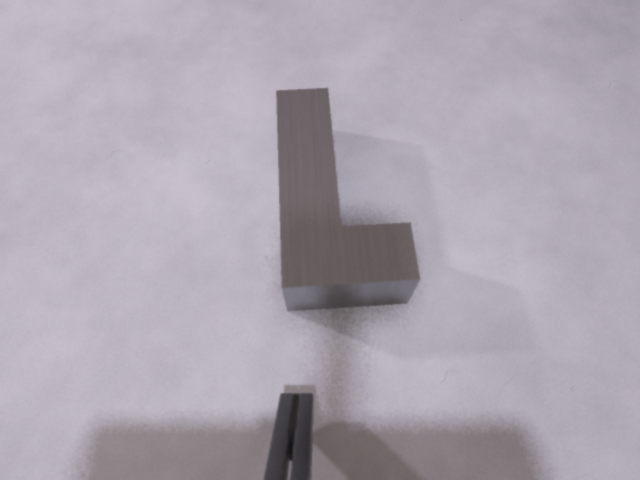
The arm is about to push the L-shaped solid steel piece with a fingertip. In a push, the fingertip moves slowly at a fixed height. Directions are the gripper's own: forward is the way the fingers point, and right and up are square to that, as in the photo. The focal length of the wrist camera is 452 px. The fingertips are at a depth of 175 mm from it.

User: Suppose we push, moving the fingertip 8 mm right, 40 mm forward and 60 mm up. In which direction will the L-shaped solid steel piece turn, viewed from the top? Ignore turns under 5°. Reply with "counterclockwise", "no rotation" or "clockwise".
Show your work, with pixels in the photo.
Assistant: The push goes from (296, 407) to (318, 241).
In the photo, it goes mostly up.
The center of mass is at (322, 209). Projected to the push's height, it's at (322, 215).
The push's line passes through the center of mass.
Pushing up, through the center of mass, slides it with almost no turn.
Answer: no rotation
